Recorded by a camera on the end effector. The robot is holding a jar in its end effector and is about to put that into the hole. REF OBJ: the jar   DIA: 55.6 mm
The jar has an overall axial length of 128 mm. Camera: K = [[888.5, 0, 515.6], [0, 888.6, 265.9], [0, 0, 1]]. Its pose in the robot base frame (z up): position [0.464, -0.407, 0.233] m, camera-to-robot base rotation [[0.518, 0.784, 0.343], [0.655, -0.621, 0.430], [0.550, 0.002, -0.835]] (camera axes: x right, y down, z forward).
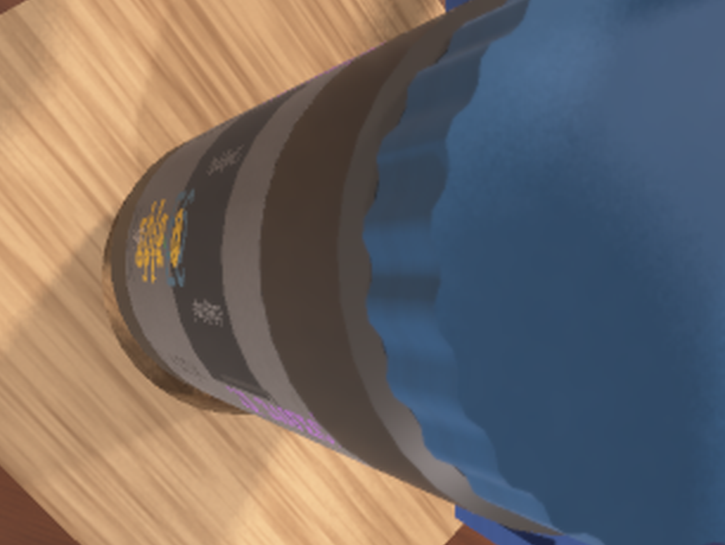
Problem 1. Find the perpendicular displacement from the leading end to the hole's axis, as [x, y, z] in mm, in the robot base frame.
[4.2, 0.8, 0.0]
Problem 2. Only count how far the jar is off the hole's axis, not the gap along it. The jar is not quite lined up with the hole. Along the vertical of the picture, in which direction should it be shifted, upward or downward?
Downward
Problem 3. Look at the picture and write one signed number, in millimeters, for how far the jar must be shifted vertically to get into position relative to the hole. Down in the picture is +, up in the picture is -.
+2.7 mm
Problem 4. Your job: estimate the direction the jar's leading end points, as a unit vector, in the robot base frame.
[0.00, 0.00, -1.00]
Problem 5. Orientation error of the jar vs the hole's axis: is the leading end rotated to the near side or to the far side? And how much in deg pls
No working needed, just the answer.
0 deg
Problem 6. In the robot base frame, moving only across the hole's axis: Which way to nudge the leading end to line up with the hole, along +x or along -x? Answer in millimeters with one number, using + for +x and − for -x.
+4.2
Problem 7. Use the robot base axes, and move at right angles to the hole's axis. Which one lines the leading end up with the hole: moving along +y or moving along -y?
+y
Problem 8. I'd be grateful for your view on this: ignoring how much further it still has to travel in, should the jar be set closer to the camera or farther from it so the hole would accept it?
farther
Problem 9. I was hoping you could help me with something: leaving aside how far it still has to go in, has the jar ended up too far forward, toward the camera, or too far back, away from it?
forward
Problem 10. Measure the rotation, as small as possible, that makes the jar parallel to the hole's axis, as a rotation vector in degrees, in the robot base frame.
[0, 0, 0]
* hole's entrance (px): (253, 275)
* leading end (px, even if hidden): (253, 262)
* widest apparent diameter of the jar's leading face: 247 px
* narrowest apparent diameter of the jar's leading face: 245 px
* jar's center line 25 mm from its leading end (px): (294, 262)
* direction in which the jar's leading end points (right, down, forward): [-0.55, 0.00, 0.84]
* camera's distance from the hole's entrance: 20.5 cm
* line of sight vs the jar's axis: 17 deg
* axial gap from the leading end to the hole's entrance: 11.1 mm
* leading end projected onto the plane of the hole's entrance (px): (238, 262)
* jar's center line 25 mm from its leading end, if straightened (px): (294, 262)
